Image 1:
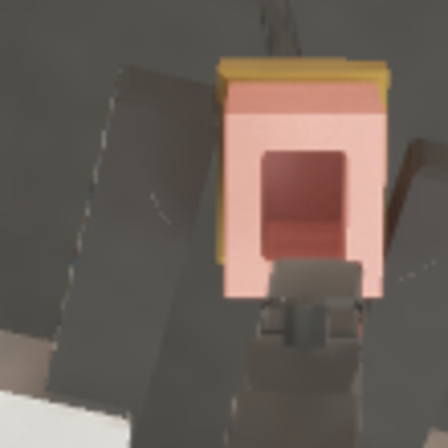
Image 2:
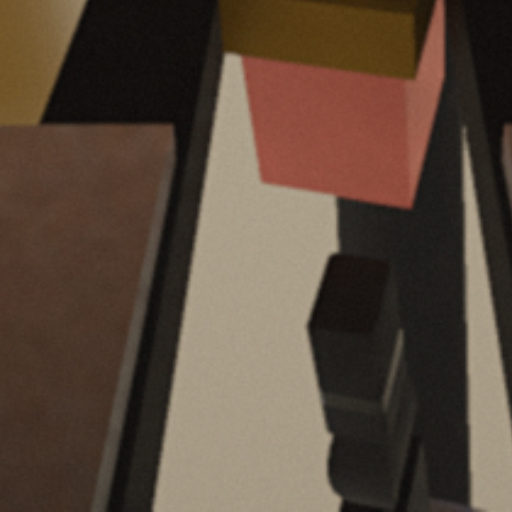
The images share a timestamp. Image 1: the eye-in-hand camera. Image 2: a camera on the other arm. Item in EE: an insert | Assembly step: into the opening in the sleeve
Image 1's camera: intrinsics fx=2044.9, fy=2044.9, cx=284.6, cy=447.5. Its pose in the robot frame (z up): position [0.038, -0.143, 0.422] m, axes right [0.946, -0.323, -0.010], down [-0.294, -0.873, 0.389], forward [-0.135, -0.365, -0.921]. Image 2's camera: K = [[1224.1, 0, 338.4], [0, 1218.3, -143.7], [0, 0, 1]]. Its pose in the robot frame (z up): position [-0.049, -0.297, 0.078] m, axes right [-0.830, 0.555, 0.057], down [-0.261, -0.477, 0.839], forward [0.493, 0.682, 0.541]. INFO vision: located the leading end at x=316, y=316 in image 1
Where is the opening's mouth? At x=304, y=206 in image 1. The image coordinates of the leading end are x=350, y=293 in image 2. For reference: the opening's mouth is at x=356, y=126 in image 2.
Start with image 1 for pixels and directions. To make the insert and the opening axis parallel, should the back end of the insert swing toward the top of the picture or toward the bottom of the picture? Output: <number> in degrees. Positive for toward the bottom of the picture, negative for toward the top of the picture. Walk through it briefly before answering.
Leading end at x=316, y=316
30 mm back along its center line: x=305, y=414
If it were straight, that would be at x=322, y=402
The difference has a component of 12.5 px toward the bottom of the picture
At about 10.45 px/mm, that's 12.5 / 10.45 = 1.2 mm
Its back end leans asin(1.2 / 30) = 2° that way, so its leading end points toward the top of the picture
So: -2

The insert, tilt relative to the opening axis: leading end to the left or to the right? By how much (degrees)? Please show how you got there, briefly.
Leading end at x=316, y=316
30 mm back along its center line: x=305, y=414
If it were straight, that would be at x=322, y=402
The difference has a component of 17.0 px to the left
At about 10.96 px/mm, that's 17.0 / 10.96 = 1.6 mm
Its back end leans asin(1.6 / 30) = 3° that way, so its leading end points to the right
So: 3° right

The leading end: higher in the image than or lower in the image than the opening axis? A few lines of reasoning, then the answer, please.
Leading end at x=316, y=316, opening at x=304, y=206
Gap along the axis ≈ 28.2 mm
Pushed straight in, it lands at x=312, y=254
Its miss has a component of 47.9 px toward the bottom of the picture
Scale that way ≈ 8.34 px/mm
Offset = 47.9 / 8.34 = 5.7 mm
So: lower
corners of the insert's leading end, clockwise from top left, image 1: x=273, y=259, x=361, y=261, x=359, y=373, x=273, y=371
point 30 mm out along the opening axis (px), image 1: x=307, y=267
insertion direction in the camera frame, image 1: [0.00, -0.32, 0.95]
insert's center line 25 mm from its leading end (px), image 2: x=366, y=398
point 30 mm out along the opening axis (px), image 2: x=367, y=266
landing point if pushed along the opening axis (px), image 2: x=336, y=160

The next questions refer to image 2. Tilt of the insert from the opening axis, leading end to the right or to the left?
left

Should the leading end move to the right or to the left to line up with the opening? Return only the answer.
right

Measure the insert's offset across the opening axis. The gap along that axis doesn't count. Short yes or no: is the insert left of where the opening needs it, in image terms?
Yes

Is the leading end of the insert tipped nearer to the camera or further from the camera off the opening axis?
further

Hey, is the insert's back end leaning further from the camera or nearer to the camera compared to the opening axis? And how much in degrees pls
3° nearer
